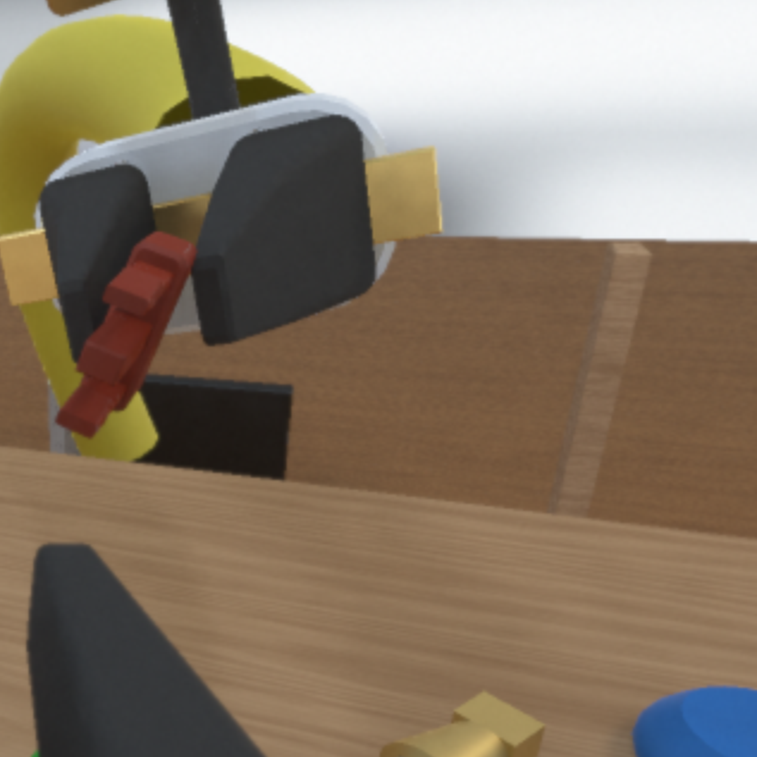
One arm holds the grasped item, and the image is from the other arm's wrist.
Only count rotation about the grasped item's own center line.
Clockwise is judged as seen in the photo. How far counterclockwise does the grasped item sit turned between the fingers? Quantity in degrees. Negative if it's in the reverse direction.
-31
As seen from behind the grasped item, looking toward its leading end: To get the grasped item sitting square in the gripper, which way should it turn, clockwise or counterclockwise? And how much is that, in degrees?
Clockwise, 31°
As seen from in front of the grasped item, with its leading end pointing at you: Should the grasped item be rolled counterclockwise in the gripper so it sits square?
Yes
